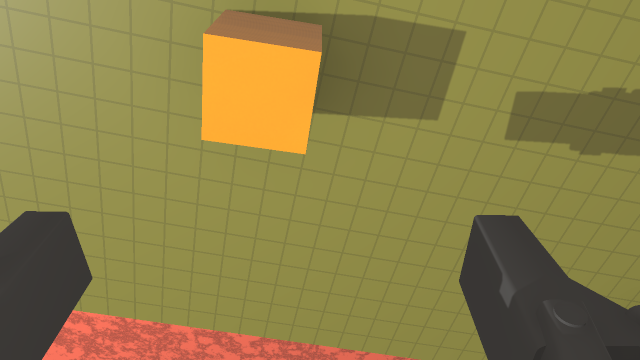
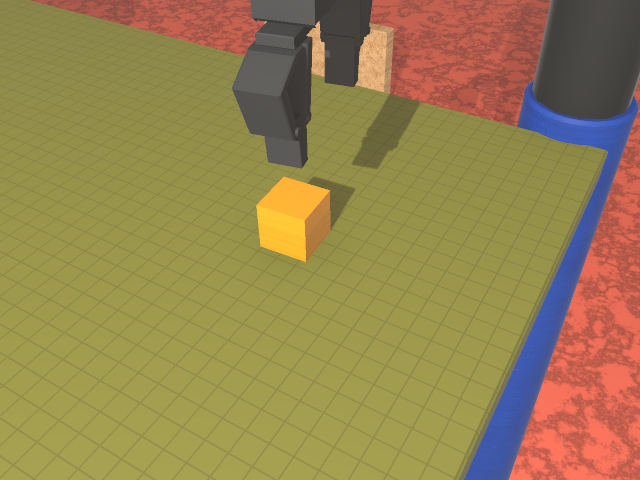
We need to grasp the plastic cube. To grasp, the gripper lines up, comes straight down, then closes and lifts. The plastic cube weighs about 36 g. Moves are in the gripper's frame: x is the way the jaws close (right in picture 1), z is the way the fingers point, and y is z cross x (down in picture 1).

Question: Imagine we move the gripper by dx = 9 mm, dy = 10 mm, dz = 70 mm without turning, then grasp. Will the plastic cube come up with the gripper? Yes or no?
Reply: No
